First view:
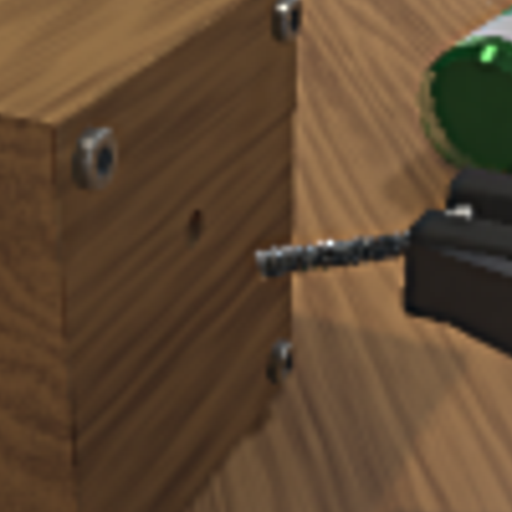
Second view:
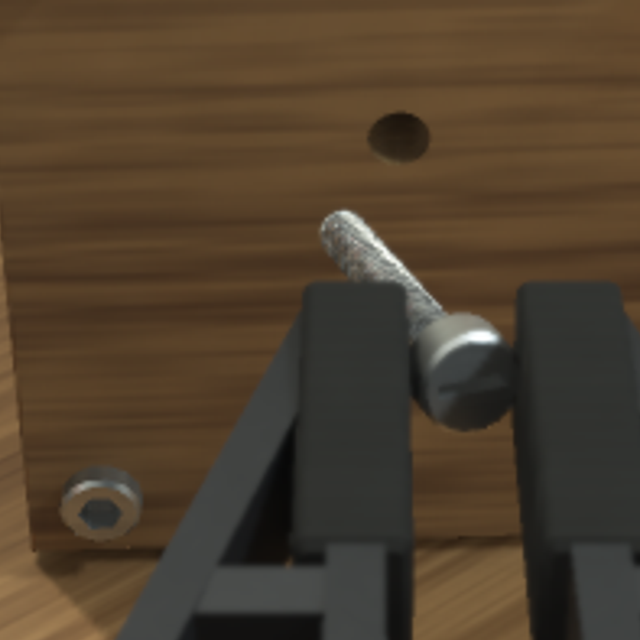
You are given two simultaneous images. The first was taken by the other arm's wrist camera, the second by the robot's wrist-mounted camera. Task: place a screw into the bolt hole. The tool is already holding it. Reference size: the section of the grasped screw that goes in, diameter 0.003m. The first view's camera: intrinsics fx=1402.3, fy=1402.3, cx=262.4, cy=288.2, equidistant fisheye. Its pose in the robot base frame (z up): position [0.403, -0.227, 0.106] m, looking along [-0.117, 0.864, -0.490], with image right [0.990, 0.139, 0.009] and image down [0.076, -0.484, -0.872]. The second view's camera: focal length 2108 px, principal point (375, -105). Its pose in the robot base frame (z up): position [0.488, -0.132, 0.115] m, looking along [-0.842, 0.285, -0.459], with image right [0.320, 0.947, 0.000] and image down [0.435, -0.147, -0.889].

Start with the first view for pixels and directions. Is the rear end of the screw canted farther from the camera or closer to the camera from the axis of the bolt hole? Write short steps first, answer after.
If it were straight, the screw would be seen about 69° from end-on
It's seen about 77° from end-on
Its rear end leans 77 - 69 = 8° farther from the camera, so its tip points closer to the camera
Answer: Farther

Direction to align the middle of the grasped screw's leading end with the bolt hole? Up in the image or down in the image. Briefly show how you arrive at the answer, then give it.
Tip at (260, 265), bolt hole at (194, 229)
Gap along the axis ≈ 9.7 mm
Pushed straight in, it lands at (176, 247)
Its miss has a component of 21.2 px down in the image
Scale that way ≈ 9.31 px/mm
Offset = 21.2 / 9.31 = 2.3 mm
Answer: Up

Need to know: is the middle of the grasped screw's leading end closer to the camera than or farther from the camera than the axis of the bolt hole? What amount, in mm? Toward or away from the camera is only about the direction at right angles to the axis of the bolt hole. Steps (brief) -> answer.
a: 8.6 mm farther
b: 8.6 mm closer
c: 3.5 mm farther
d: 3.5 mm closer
The first view: tip at (260, 265), bolt hole at (194, 229)
The second view: tip at (341, 231), bolt hole at (399, 138)
Let g be the gap along the axis, d the offset away from the first view's camera, and s the offset downward in the first view
s ≈ 2.3 mm
In the first view it looks 7.5 mm out along the axis: 0.92 g + 0.4 d = 7.5
In the second view it looks -4.2 mm across the axis (right is positive): 0.82 d - 0.58 s = -4.2
Solving: g = 9.7 mm, d = -3.5 mm
Answer: d

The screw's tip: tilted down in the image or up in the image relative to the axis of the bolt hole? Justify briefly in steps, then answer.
Tip at (260, 265)
10 mm back along its center line: (354, 251)
If it were straight, that would be at (350, 285)
The difference has a component of 33.8 px up in the image
At about 9.82 px/mm, that's 33.8 / 9.82 = 3.4 mm
Its rear end leans asin(3.4 / 10) = 20° that way, so its tip points down in the image
Answer: Down
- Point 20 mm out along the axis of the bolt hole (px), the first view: (367, 266)
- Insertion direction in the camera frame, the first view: [-0.91, -0.21, 0.35]
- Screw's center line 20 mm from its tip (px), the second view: (456, 366)
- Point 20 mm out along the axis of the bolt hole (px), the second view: (418, 333)
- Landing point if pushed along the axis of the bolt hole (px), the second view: (336, 143)
